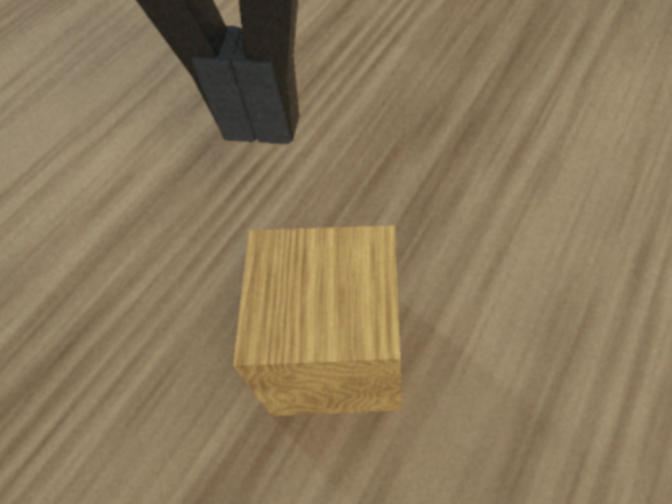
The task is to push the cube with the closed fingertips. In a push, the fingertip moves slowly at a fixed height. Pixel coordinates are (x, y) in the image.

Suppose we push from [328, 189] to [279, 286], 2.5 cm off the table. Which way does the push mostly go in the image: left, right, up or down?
down

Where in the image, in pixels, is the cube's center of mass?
[329, 325]

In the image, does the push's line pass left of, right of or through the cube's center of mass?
Left of it

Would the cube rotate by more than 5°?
Yes
